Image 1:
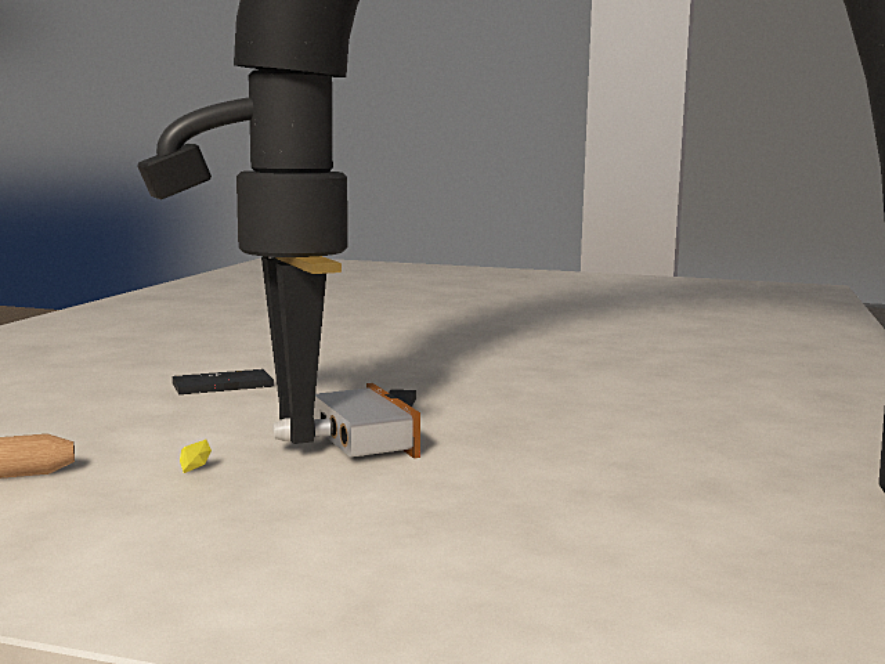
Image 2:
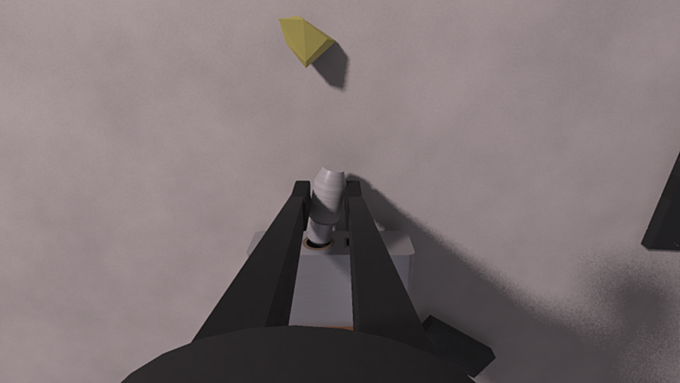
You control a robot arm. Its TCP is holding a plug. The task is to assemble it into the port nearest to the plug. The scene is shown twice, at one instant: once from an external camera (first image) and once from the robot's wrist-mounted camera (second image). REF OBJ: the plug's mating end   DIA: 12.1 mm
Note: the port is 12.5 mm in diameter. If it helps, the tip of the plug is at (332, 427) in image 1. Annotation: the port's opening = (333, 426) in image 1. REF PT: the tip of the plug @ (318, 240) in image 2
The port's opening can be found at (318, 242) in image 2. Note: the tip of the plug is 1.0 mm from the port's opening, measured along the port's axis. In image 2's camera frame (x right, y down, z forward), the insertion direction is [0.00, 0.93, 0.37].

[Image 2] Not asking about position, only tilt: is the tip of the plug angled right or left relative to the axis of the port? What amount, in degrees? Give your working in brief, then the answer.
Tip at (318, 240)
30 mm back along its center line: (329, 187)
If it were straight, that would be at (317, 186)
The difference has a component of 12.6 px right
At about 2.05 px/mm, that's 12.6 / 2.05 = 6.1 mm
Its rear end leans asin(6.1 / 30) = 12° that way, so its tip points left
Answer: 12° left
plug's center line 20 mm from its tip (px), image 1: (303, 429)
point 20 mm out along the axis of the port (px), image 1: (305, 430)
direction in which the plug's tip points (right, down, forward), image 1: [0.97, -0.04, 0.24]
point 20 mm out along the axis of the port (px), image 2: (317, 207)
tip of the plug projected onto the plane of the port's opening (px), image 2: (318, 241)
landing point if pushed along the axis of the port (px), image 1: (333, 426)
